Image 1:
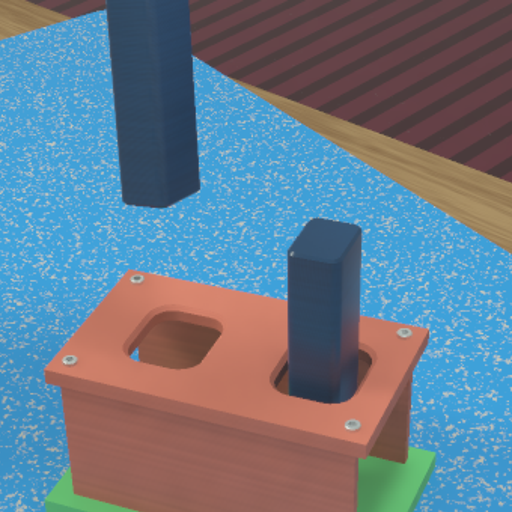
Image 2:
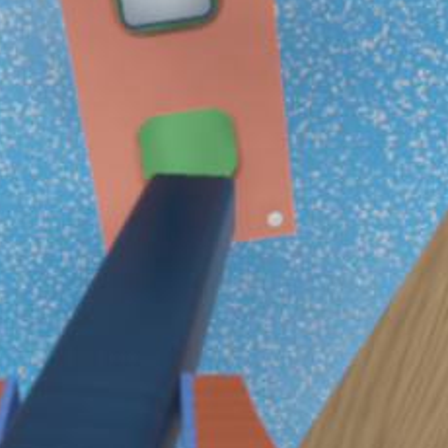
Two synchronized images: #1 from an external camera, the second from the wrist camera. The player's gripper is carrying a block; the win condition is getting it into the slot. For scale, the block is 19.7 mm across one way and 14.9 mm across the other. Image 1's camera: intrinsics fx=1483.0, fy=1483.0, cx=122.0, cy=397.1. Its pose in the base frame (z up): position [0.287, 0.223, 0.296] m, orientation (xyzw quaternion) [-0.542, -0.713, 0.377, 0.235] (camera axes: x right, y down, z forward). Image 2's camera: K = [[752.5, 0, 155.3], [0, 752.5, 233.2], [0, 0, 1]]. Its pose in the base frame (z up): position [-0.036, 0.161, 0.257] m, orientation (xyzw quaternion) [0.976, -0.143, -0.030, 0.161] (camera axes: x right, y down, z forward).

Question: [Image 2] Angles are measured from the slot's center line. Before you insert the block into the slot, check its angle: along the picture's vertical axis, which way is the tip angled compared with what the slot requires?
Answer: Up
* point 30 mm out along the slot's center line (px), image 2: [190, 179]
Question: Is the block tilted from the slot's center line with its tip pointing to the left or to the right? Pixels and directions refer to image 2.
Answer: right
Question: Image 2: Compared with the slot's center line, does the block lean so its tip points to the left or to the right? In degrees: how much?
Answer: 11° right
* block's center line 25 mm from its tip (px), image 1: [155, 104]
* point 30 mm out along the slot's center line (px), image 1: [169, 246]
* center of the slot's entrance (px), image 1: [175, 335]
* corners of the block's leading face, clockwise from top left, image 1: [122, 204], [159, 186], [200, 190], [164, 208]
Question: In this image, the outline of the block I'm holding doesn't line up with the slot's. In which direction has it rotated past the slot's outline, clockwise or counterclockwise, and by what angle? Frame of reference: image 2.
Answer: Clockwise, 7°.
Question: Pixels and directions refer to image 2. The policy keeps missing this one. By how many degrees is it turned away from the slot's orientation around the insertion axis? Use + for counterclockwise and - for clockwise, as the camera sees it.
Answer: -7°
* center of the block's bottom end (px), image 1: [161, 197]
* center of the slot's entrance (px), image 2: [187, 151]
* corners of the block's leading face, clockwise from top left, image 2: [150, 174], [232, 177], [232, 232], [153, 228]
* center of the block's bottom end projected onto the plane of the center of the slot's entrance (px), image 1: [170, 334]
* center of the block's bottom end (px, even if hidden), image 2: [192, 203]
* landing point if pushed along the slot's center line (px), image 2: [186, 157]
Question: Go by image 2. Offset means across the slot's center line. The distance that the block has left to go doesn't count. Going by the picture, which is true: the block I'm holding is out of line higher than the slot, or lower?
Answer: lower
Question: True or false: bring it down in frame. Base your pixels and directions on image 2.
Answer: False
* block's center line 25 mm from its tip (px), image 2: [170, 257]
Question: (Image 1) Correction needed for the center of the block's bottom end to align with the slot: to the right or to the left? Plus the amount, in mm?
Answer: 1 mm right
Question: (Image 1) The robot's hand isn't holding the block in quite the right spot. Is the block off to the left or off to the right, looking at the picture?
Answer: It's off to the left.
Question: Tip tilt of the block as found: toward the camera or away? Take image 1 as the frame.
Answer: As found, the tip is tilted 14° toward the camera.
